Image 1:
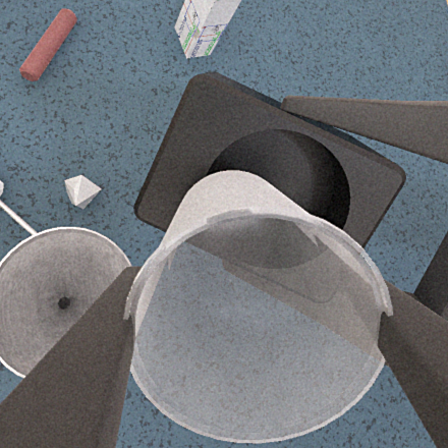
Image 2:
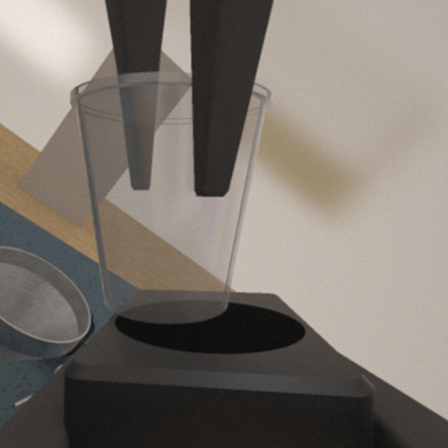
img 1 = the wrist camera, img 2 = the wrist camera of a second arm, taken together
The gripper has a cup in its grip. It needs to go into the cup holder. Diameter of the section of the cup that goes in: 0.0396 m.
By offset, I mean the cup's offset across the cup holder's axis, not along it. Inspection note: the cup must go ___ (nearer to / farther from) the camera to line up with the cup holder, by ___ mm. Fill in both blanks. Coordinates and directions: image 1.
Nearer to, 5.3 mm
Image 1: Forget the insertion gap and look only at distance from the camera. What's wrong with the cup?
Too far from the camera.
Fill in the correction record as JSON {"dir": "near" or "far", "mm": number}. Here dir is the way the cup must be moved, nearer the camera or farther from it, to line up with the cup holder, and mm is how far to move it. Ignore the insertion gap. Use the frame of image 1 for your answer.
{"dir": "near", "mm": 5.3}
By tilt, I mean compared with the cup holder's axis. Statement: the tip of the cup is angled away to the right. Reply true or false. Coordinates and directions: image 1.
false
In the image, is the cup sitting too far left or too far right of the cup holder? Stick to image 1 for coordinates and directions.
Left
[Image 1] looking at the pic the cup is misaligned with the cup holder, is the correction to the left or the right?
to the right
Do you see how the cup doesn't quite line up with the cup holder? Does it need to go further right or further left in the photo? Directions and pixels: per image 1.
It needs to go further right.
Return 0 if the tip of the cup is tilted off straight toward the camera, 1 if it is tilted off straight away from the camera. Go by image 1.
0
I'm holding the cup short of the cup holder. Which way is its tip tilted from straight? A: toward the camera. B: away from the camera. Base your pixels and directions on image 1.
A
